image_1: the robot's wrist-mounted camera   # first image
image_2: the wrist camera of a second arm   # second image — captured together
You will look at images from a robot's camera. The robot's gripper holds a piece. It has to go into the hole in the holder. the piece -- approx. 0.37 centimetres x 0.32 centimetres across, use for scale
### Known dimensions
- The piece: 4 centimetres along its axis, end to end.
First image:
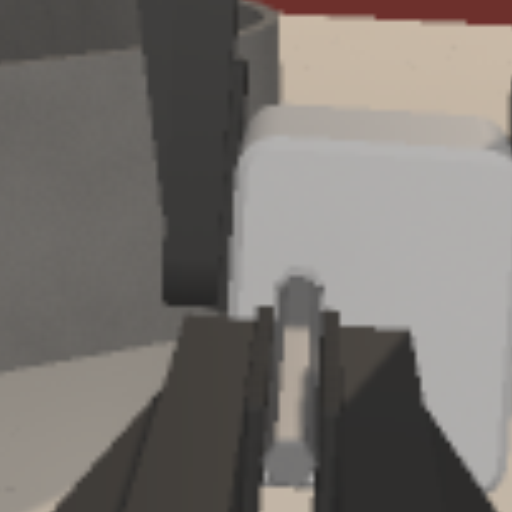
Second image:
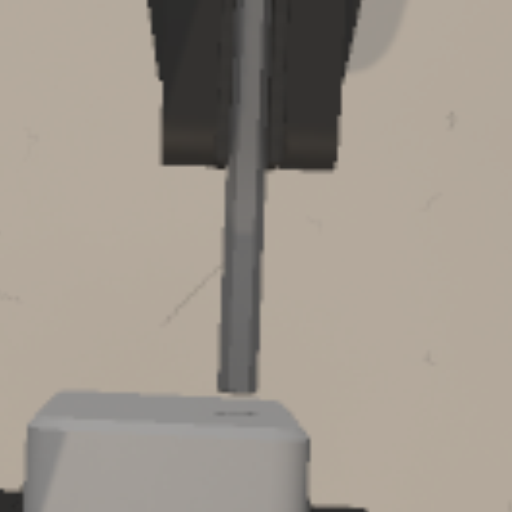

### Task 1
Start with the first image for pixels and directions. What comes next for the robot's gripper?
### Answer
It's lined up and straight, so guide it straight in.

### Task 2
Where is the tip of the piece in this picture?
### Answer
(299, 294)

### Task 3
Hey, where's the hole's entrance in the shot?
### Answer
(299, 288)

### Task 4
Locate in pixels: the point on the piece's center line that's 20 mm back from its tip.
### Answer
(294, 369)

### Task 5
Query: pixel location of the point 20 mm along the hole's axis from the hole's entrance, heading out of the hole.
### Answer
(295, 361)

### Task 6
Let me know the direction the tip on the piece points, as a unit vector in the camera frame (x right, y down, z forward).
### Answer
[0.05, -0.08, 1.00]

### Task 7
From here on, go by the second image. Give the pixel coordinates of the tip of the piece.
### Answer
(237, 392)

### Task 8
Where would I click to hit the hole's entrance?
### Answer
(236, 413)

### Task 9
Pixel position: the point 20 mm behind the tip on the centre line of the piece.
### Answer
(245, 177)

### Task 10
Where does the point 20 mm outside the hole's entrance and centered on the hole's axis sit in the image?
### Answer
(245, 197)

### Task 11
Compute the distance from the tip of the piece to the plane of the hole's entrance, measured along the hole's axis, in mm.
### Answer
2 mm

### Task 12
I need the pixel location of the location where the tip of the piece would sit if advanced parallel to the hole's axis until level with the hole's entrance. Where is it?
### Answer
(236, 413)

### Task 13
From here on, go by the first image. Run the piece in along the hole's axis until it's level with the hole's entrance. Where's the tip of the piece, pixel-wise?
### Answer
(299, 288)
